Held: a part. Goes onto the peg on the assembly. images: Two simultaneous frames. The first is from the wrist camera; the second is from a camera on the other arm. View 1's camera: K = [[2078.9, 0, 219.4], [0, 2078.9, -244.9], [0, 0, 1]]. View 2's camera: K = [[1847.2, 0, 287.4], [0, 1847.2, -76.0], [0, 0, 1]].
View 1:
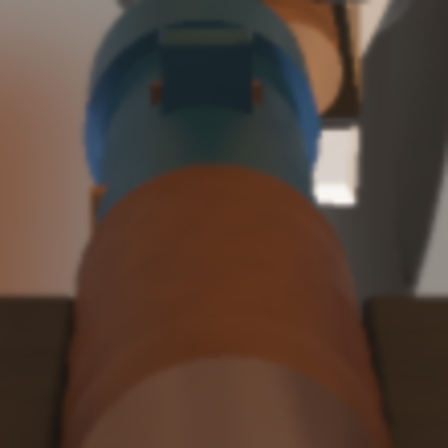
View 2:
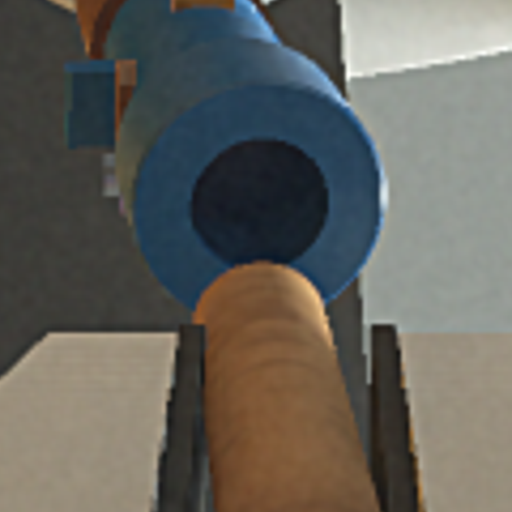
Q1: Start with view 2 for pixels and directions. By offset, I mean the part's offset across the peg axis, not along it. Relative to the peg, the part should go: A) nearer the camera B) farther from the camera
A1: B

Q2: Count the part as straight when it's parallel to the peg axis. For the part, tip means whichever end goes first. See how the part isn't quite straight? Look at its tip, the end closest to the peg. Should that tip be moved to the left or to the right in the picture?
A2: Left

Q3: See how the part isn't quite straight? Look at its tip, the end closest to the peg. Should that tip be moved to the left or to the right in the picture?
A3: Left

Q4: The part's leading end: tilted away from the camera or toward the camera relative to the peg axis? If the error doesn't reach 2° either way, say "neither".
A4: neither
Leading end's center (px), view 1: (199, 90)
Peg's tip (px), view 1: (287, 73)
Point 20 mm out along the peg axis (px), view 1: (297, 185)
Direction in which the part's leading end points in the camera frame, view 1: [-0.03, -0.14, 0.99]
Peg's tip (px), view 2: (259, 324)
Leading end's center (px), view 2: (260, 205)
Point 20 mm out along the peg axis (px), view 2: (235, 204)
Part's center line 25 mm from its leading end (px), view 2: (205, 93)
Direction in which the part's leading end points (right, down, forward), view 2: [0.18, 0.19, -0.97]
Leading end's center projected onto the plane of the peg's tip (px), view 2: (264, 223)
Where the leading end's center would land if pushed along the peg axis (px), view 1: (199, 75)
